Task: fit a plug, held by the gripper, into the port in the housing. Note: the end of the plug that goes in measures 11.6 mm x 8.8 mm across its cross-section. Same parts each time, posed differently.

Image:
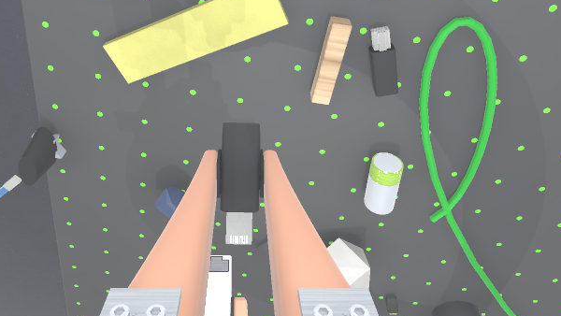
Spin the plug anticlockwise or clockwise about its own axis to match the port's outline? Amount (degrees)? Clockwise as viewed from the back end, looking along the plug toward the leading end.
0°
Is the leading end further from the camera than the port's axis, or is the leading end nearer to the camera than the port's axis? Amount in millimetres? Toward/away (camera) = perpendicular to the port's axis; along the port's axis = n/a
7.5 mm nearer
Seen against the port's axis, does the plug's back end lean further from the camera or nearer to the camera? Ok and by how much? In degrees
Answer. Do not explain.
22° further
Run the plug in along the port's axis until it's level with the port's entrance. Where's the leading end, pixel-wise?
(238, 277)

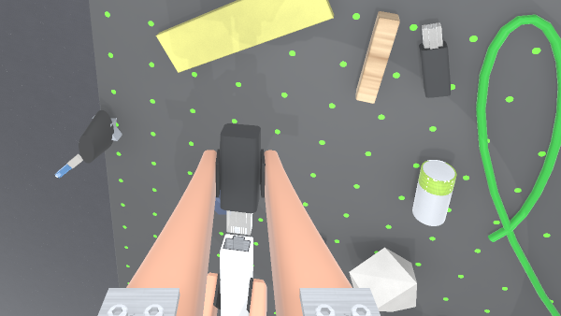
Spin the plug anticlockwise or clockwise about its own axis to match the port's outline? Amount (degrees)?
0°
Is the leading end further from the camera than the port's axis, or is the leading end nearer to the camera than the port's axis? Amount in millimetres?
0.9 mm nearer
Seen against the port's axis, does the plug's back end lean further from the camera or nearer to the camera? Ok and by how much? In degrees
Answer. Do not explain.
2° nearer
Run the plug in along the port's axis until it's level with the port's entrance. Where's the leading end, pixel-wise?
(239, 245)

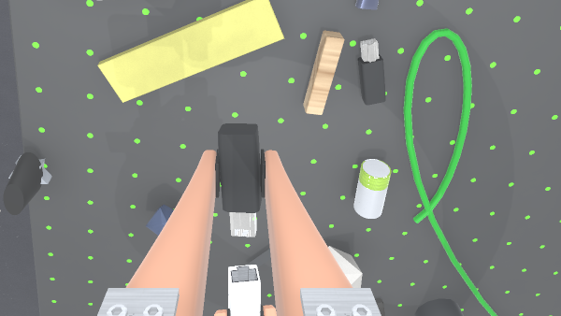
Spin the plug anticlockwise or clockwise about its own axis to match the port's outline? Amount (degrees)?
16° anticlockwise
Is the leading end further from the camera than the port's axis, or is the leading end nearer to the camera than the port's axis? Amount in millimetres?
1.5 mm further
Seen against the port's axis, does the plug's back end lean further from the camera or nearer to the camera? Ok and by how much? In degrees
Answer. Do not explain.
1° further
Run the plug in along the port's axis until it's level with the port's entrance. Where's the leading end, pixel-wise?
(243, 273)

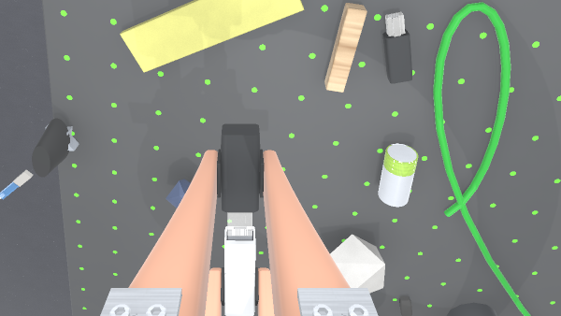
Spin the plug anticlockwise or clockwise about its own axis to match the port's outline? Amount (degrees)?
0°
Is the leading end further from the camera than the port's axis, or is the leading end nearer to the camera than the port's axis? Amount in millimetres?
0.0 mm
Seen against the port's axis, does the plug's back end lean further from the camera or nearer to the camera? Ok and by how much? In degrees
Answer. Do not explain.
0°
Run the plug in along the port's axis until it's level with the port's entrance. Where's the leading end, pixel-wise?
(240, 235)

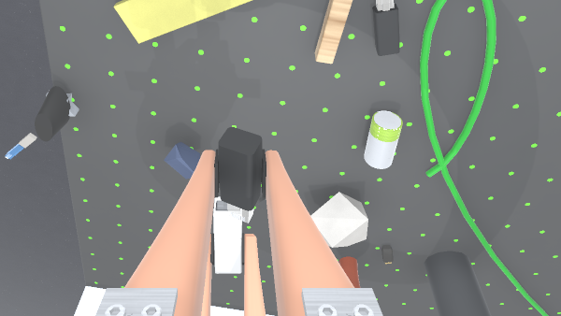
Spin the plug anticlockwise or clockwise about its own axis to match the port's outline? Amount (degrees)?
25° anticlockwise
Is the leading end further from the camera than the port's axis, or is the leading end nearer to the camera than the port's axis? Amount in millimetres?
8.2 mm nearer
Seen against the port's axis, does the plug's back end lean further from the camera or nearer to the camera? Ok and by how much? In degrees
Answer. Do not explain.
14° nearer
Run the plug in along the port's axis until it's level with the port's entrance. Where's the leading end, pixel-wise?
(240, 216)
